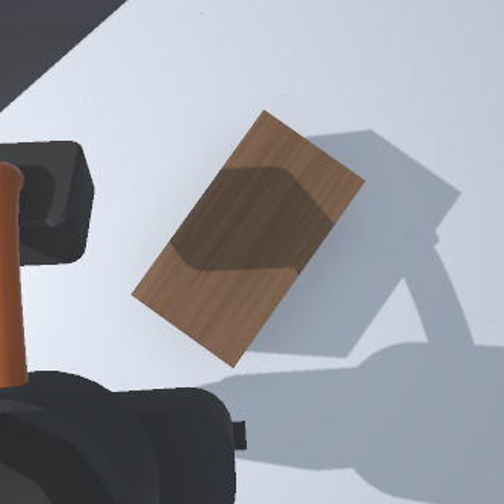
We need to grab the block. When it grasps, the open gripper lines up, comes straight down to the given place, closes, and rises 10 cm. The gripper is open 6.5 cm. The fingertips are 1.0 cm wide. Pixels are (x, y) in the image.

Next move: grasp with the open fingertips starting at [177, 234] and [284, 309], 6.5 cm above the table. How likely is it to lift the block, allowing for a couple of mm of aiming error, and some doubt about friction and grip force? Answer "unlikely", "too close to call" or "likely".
too close to call
